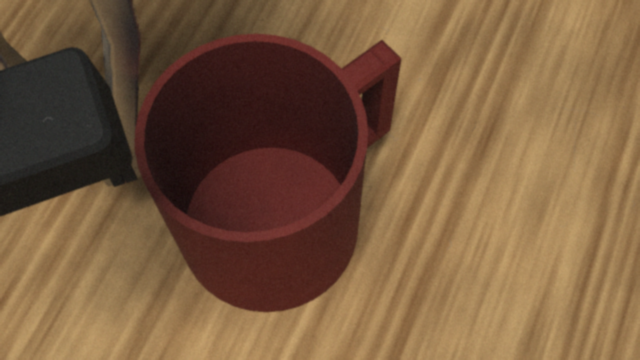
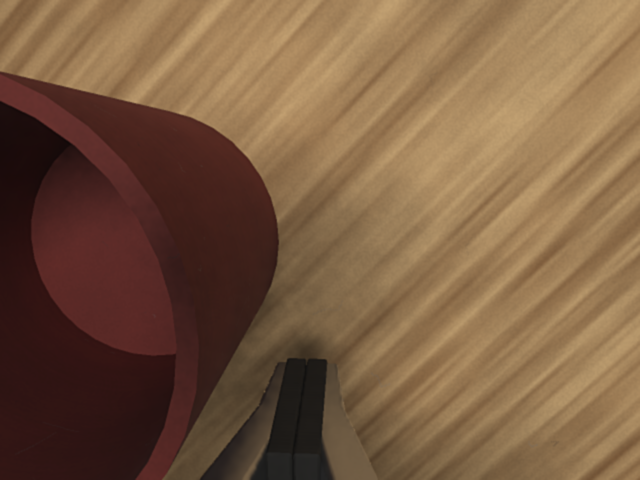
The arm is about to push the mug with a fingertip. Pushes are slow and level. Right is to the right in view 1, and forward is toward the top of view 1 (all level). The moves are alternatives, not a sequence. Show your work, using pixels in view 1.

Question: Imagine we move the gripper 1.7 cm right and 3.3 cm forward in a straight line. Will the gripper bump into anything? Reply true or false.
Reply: Path of the gripper's tip: (121, 168) to (166, 103)
Height above the table: 3.7 cm to 3.7 cm
Nothing is in the way.
Answer: false

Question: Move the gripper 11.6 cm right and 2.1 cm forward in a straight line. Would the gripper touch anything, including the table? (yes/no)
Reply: Path of the gripper's tip: (121, 168) to (381, 124)
Height above the table: 3.7 cm to 3.7 cm
After 0.7 cm, a finger hits the mug at (157, 82).
Answer: yes

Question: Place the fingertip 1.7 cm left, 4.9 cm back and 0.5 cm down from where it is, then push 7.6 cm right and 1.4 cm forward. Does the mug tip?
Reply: Center of mass: (273, 183)
Path: (73, 277) to (254, 245)
The push is 3.3 cm up, and the edge of the base is 3.6 cm past the center of mass.
Tipping takes table friction over about 1.1, and most tables have less.
Answer: No.

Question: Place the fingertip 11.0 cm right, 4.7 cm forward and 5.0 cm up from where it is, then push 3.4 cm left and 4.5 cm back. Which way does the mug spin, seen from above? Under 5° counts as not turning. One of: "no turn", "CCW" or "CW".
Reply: Center of mass: (273, 183)
Path: (373, 12) to (288, 108)
The line of the push goes through the center of mass.
That leaves almost no lever to turn it.
Answer: no turn

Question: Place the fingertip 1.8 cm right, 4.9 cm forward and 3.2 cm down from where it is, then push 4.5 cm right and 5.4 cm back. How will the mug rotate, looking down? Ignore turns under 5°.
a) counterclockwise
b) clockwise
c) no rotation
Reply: Center of mass: (273, 183)
Path: (181, 106) to (267, 204)
Looking along the push, its line passes 0.1 cm right of the center of mass.
That leaves almost no lever to turn it.
Answer: c
